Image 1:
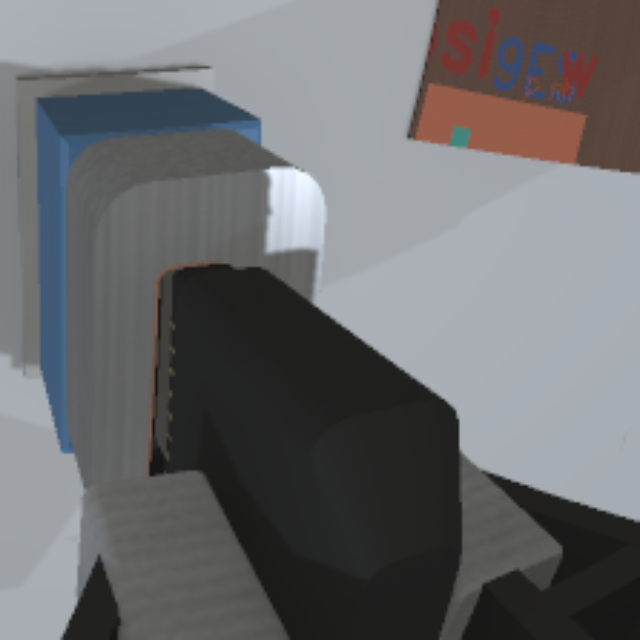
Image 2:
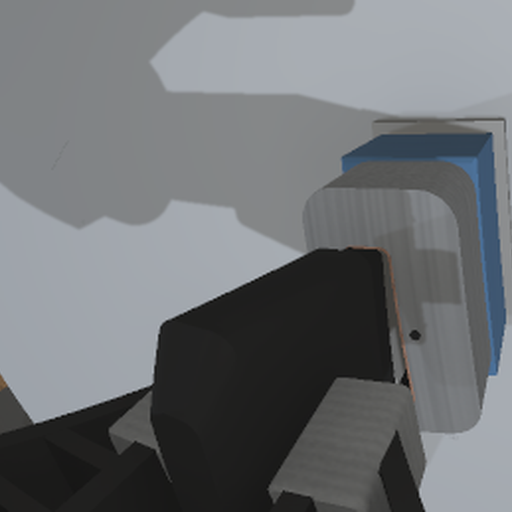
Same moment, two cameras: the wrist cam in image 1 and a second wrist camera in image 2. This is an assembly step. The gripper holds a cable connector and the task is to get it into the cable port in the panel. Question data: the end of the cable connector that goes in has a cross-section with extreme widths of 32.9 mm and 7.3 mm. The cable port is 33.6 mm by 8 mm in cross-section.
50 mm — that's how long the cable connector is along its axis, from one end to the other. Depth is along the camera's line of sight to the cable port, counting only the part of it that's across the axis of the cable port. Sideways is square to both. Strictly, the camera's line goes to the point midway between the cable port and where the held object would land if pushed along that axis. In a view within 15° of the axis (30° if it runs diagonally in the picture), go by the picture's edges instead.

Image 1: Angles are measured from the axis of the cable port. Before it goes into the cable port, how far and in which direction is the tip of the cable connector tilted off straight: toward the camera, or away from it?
8° away from the camera
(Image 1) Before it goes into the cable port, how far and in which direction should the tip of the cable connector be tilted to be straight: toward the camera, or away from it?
8° toward the camera
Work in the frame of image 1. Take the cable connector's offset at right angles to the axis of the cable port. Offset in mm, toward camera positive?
1.4 mm
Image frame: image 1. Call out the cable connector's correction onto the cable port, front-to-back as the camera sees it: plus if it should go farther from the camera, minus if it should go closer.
+1.4 mm
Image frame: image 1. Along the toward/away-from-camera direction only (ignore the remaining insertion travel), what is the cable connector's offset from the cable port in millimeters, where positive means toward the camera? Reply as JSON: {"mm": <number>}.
{"mm": 1.4}
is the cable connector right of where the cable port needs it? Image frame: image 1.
yes
